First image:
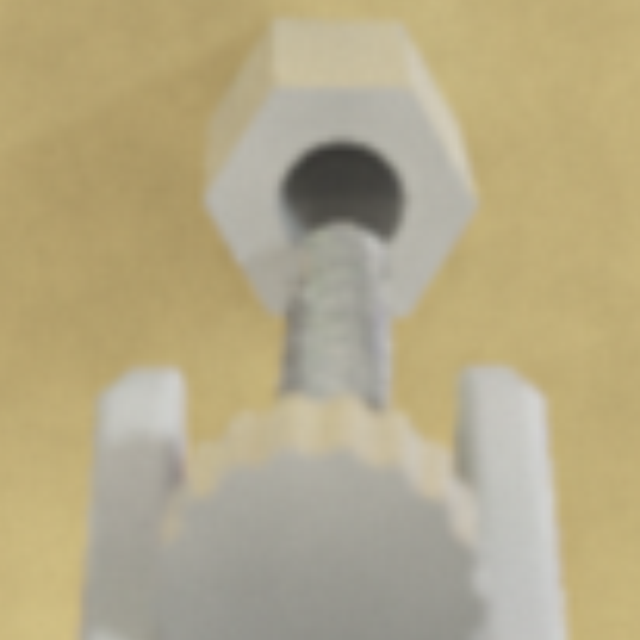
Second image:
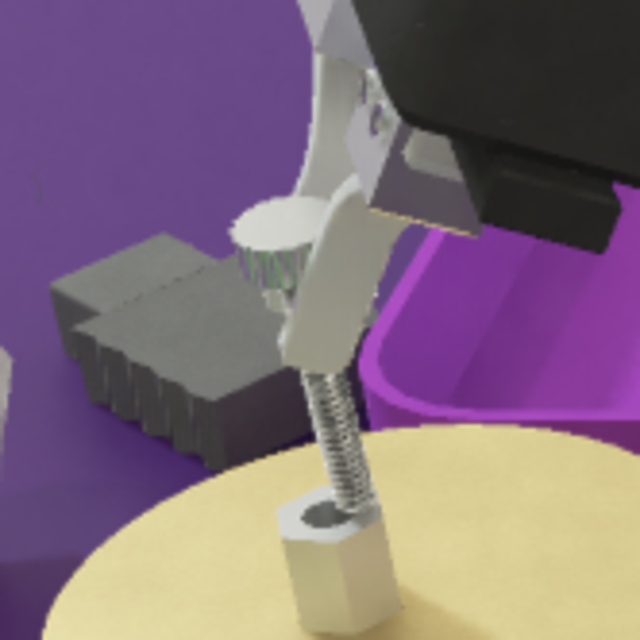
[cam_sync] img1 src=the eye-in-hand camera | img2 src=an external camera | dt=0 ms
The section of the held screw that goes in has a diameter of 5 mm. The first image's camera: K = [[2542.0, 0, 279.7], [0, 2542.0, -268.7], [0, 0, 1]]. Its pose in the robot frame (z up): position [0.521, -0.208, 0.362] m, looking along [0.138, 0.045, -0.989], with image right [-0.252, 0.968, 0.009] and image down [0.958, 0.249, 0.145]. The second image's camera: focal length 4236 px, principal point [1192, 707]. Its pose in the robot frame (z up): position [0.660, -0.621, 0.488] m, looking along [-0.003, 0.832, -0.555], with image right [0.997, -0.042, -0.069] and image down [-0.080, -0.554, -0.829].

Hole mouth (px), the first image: [341, 202]
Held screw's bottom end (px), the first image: [342, 271]
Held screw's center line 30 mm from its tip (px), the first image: [324, 517]
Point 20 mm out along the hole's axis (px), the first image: [356, 357]
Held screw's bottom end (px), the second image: [356, 501]
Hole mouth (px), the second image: [329, 513]
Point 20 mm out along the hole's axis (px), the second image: [297, 363]
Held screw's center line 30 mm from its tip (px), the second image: [299, 283]
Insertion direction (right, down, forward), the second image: [0.07, 0.83, 0.56]
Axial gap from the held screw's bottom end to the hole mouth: 0.8 mm
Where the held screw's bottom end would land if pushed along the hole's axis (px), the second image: [357, 507]
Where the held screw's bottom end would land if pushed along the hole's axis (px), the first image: [341, 265]
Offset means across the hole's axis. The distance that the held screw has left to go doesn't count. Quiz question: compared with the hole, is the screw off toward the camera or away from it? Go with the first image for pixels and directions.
Away from it
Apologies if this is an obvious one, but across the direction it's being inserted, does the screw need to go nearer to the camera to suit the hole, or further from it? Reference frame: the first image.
nearer
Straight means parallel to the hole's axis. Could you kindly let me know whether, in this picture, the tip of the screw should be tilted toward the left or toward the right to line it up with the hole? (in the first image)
The tip should be tilted toward the left.
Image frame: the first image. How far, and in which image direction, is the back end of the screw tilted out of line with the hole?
3° to the left
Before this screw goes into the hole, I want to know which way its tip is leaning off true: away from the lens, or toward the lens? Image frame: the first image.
Away from the lens
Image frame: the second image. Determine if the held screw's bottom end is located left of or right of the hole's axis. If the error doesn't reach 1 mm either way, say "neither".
Right
